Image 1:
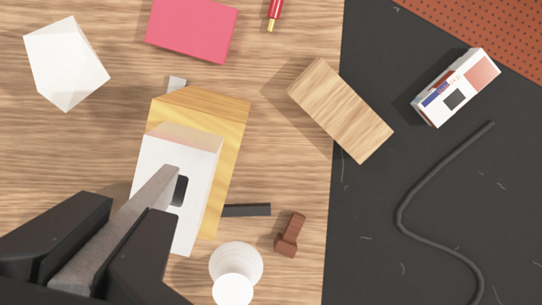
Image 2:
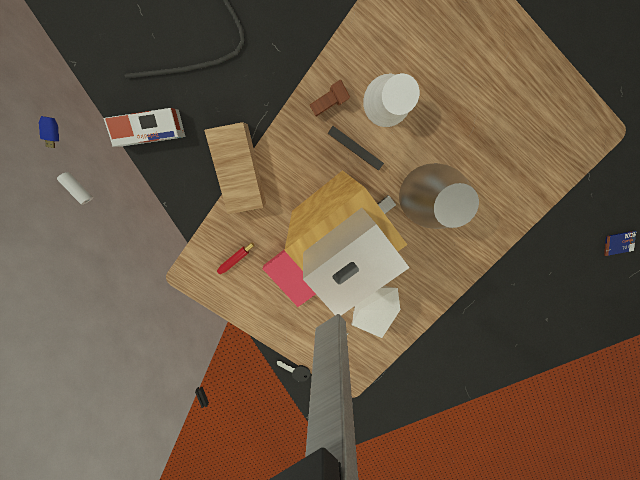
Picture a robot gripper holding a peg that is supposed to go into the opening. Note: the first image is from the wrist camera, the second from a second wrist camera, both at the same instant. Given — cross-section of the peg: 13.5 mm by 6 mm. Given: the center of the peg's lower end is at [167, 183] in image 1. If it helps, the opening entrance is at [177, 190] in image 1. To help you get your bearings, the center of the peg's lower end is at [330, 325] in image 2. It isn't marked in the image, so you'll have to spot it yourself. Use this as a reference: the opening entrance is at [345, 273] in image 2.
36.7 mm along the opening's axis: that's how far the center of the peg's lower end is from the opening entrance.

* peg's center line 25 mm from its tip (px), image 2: [330, 365]
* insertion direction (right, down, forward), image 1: [-0.02, -0.21, 0.98]
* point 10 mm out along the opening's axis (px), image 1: [173, 197]

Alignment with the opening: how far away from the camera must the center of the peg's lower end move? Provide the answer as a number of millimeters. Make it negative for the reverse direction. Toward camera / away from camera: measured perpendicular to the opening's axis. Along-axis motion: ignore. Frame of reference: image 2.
-6

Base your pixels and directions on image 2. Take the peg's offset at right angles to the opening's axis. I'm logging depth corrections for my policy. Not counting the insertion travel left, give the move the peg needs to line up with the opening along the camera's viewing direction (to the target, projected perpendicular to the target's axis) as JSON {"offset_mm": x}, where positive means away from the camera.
{"offset_mm": -6}
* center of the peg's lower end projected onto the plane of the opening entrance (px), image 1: [184, 160]
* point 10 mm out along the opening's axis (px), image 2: [348, 281]
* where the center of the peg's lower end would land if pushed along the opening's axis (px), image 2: [325, 288]

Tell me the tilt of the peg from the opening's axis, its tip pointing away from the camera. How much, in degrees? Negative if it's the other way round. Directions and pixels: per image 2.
0
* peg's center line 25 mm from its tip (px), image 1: [153, 201]

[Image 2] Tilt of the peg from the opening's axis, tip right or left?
right

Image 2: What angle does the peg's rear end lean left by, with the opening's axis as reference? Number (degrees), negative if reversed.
+5
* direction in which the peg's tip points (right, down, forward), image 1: [-0.07, -0.14, 0.99]
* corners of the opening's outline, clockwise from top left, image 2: [331, 276], [352, 260], [360, 270], [339, 285]
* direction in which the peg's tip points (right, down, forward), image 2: [0.06, -0.33, 0.94]

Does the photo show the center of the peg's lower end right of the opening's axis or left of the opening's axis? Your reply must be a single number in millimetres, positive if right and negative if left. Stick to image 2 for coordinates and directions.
-13

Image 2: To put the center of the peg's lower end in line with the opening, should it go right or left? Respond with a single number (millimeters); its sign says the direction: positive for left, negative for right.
-13

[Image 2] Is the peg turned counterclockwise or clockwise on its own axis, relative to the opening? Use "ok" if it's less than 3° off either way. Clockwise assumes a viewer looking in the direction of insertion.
ok

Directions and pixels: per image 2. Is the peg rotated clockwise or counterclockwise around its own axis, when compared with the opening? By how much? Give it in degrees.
0°
